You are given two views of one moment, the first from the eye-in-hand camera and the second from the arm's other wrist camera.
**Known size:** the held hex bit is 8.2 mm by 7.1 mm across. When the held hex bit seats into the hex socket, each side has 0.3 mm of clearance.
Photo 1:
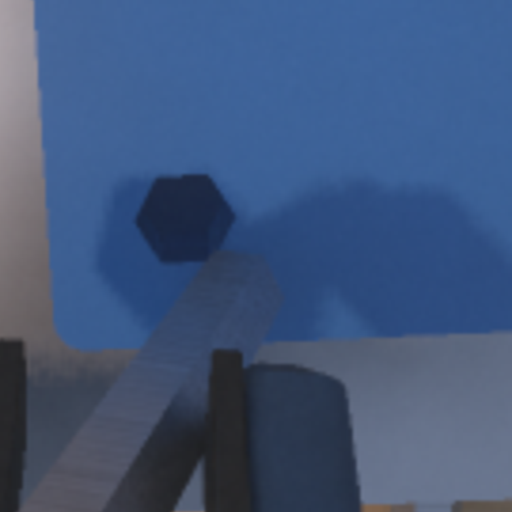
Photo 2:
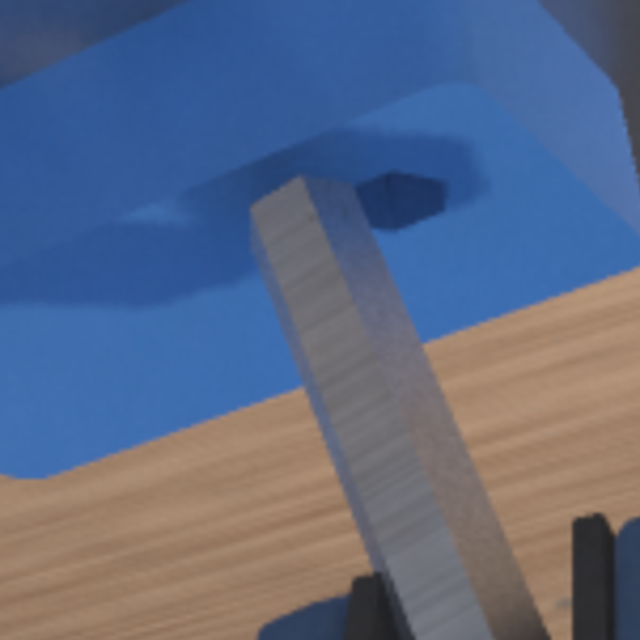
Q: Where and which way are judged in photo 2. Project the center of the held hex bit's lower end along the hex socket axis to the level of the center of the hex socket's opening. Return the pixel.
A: (296, 190)
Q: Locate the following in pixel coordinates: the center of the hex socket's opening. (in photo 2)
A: (392, 202)
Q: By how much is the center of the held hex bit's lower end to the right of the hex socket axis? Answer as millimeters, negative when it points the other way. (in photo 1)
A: 3
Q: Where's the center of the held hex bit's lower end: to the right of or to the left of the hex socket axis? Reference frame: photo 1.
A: right
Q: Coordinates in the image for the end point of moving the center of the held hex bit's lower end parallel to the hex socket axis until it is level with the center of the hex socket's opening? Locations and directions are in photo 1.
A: (236, 285)
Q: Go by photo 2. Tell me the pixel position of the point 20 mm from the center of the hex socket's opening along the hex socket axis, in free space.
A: (431, 473)
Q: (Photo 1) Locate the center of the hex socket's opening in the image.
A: (184, 219)
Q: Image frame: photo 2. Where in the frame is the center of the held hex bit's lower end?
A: (298, 208)
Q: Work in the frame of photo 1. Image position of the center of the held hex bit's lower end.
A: (238, 290)
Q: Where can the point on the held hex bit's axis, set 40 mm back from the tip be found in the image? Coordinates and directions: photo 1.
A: (103, 502)
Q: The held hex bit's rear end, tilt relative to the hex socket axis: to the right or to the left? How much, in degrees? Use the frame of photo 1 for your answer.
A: left, 15°
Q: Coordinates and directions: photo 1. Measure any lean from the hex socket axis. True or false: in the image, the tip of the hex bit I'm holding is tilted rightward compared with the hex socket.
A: True
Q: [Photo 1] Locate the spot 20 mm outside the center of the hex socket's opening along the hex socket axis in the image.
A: (194, 287)
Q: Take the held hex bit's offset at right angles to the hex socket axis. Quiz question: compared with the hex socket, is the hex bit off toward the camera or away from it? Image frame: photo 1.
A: Away from it
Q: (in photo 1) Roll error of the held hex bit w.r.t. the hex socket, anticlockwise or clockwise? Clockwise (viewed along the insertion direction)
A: clockwise
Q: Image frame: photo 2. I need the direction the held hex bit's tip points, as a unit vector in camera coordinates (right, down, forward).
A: [-0.36, -0.74, 0.57]
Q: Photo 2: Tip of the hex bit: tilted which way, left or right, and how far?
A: 13° to the left
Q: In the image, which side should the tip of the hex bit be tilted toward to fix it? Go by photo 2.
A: Right
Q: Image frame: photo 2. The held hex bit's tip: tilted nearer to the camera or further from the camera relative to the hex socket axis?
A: further
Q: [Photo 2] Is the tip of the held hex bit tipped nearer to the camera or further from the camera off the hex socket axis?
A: further
